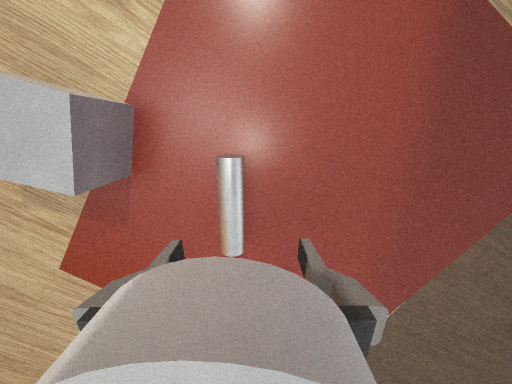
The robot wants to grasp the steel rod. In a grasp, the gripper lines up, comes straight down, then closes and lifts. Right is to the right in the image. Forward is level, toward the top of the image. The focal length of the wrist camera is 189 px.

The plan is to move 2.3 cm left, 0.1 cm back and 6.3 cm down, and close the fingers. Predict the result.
It's held firmly, and lifts cleanly.

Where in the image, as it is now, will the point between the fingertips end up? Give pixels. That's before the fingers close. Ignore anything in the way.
[220, 207]

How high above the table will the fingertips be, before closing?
1.1 cm

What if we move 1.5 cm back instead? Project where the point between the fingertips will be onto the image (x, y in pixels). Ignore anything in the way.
[241, 270]

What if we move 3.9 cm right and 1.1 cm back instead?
[306, 264]

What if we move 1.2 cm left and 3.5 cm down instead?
[229, 220]

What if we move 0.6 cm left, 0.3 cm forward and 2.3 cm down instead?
[235, 224]
